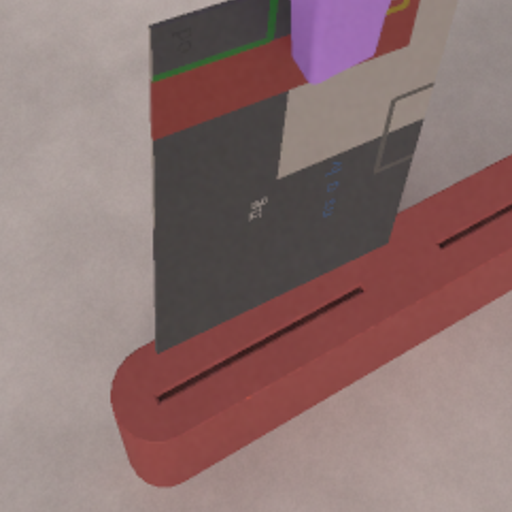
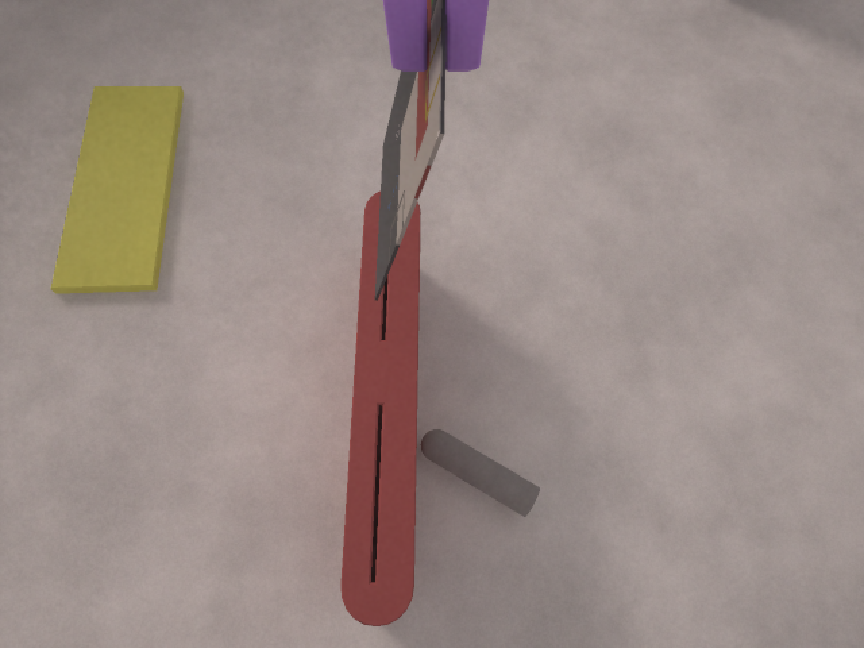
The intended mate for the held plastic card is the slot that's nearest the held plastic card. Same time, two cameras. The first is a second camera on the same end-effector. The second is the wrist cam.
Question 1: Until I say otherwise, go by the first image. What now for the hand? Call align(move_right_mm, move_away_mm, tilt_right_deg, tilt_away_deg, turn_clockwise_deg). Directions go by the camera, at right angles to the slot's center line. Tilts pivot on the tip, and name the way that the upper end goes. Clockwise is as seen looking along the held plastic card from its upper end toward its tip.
align(-1.2, 1.0, 1, -11, 0)
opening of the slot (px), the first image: (264, 340)
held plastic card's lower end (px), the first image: (278, 294)
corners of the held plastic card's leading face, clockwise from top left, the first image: (162, 347), (380, 243), (382, 246), (164, 351)
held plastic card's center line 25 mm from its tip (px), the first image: (289, 223)
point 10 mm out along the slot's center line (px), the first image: (267, 327)
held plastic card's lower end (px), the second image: (380, 219)
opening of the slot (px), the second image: (386, 271)
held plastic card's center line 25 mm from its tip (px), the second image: (392, 179)
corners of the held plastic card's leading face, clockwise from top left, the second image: (382, 149), (385, 149), (377, 296), (374, 296)
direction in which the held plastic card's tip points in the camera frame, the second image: [-0.22, 0.29, 0.93]
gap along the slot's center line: 34.9 mm
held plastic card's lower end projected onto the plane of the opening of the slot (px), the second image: (382, 271)
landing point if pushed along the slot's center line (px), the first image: (269, 345)
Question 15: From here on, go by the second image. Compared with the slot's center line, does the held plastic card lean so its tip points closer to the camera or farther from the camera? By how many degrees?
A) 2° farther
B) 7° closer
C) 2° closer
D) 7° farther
D
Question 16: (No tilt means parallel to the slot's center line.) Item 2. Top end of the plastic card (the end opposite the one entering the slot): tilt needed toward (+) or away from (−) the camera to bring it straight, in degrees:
-7°
